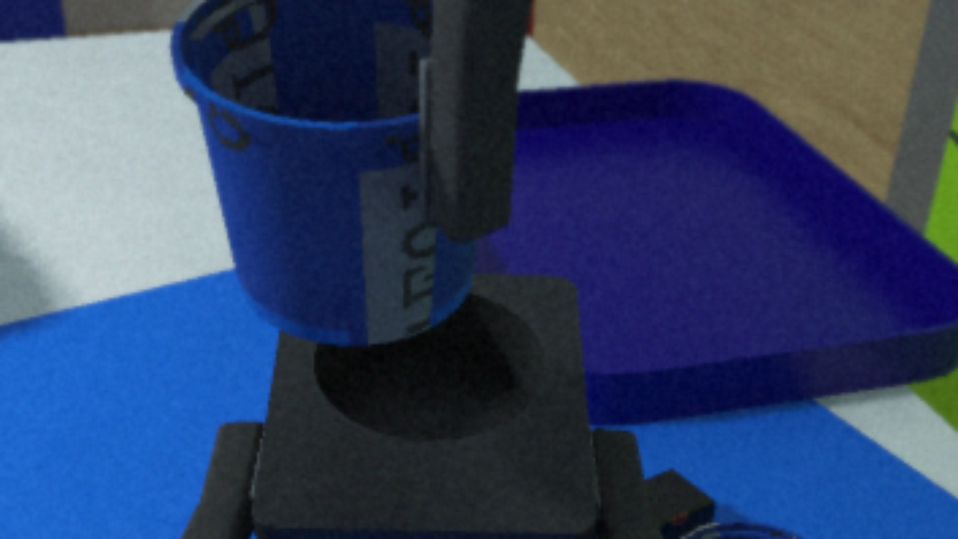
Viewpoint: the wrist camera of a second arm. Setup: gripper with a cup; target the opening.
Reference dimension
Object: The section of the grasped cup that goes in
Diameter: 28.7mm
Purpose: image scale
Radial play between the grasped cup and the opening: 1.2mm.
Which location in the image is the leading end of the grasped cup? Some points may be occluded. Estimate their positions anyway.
(356, 269)
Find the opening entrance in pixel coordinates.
(430, 360)
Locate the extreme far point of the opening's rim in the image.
(427, 288)
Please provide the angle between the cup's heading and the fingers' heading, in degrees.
0°
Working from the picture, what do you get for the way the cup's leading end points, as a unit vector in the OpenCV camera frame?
[-0.03, 0.70, 0.72]
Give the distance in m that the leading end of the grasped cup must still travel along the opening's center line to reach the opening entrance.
0.0182 m
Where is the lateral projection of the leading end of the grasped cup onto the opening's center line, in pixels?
(431, 249)
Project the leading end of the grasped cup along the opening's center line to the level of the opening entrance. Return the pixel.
(360, 380)
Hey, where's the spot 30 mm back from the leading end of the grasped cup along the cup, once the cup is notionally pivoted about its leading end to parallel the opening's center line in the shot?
(347, 40)
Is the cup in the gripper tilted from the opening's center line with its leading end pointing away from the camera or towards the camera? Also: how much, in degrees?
0°
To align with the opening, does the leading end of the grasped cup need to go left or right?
right
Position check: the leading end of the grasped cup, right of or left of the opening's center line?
left
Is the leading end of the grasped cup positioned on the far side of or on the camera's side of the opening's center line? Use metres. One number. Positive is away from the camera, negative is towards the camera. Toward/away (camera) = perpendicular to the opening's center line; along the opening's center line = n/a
-0.0040
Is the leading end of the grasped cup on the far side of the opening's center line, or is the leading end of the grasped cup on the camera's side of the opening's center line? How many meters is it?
camera's side, 0.0040 m
